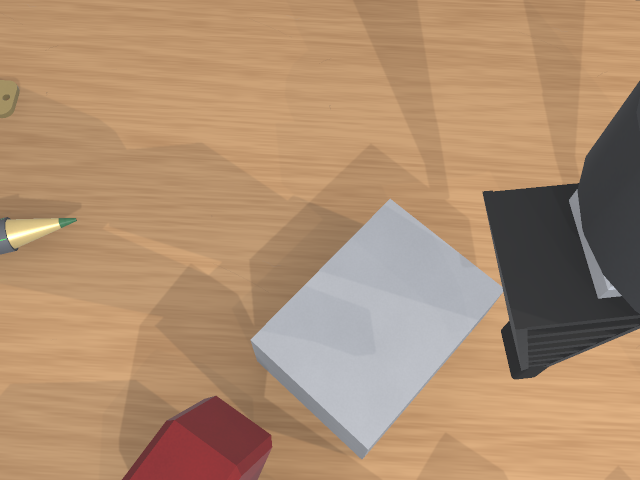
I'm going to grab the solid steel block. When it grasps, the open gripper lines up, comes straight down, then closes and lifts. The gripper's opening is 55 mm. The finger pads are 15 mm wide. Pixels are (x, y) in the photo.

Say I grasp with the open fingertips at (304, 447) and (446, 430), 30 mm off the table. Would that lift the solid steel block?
No.
